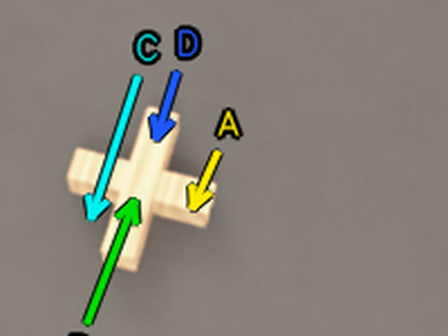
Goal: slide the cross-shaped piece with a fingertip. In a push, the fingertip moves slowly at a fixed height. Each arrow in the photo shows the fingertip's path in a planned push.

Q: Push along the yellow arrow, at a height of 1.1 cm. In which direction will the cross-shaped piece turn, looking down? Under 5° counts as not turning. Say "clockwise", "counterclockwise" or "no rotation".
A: clockwise
